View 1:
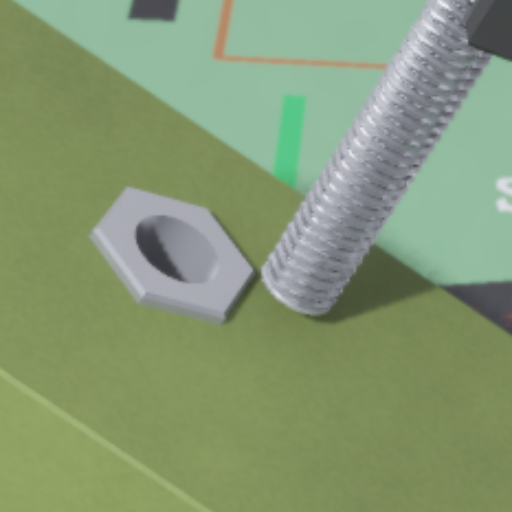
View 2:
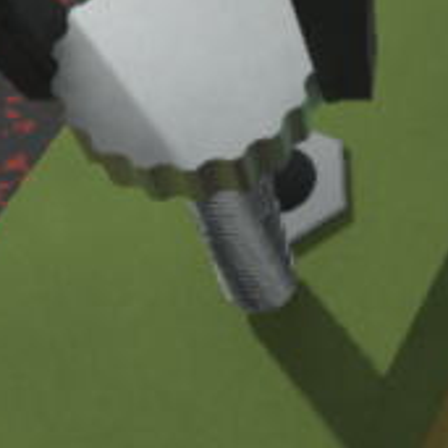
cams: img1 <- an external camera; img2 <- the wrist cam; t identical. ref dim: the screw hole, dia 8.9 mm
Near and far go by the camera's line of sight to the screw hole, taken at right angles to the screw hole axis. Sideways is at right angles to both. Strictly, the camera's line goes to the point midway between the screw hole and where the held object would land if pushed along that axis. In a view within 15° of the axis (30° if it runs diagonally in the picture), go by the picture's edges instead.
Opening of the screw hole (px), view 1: x=177, y=249
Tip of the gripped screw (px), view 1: x=295, y=289
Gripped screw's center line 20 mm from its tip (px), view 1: x=393, y=134
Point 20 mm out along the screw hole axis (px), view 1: x=272, y=102
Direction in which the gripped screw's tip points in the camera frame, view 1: [-0.47, 0.76, 0.46]
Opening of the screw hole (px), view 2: x=277, y=179
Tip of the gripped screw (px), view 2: x=260, y=280
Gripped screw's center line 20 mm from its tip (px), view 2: x=234, y=201
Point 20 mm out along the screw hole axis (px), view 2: x=235, y=88
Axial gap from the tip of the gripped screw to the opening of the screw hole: 0.5 mm
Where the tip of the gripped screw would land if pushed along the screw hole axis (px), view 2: x=261, y=282
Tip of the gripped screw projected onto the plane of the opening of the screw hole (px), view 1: x=293, y=293
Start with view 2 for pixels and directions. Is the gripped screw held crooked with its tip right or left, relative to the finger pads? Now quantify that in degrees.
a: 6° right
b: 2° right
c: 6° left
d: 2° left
c
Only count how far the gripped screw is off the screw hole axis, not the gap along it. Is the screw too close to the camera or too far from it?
Too close
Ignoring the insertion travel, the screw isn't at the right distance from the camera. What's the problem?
It's too close to the camera.
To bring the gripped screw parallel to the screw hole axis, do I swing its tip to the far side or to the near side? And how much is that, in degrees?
Near side, 3°
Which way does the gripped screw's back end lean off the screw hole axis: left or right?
Right
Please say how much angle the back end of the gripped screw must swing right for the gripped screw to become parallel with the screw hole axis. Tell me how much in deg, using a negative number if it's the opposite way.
-5
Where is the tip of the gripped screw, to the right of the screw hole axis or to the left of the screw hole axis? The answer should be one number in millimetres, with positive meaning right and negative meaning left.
-6.6
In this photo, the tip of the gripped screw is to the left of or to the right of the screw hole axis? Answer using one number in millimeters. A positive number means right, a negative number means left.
-6.6
